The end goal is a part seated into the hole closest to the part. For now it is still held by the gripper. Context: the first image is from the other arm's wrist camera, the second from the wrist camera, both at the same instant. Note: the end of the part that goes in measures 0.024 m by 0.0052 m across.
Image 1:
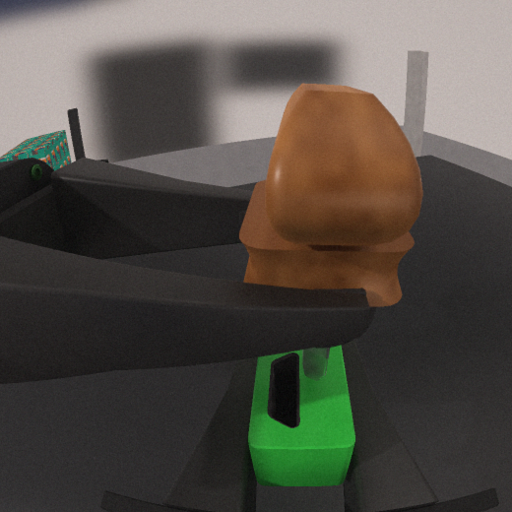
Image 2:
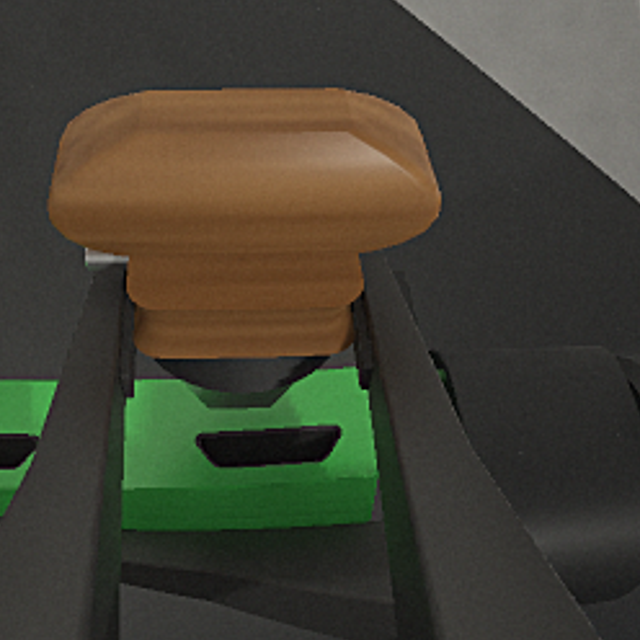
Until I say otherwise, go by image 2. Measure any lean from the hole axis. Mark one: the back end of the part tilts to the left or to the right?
right
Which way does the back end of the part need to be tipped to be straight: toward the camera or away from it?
The back end needs to be tipped toward the camera.
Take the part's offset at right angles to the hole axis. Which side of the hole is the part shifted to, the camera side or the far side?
The far side, 7 mm.
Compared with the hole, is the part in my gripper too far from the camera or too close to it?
It's too far from the camera.
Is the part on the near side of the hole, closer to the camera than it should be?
No
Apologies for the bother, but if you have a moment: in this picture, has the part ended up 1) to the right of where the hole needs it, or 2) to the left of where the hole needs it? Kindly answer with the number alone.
2
